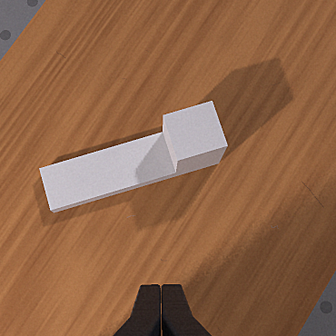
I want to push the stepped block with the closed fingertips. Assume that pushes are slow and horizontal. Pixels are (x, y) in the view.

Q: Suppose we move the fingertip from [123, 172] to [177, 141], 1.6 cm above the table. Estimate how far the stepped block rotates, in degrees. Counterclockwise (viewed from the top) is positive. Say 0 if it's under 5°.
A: 0
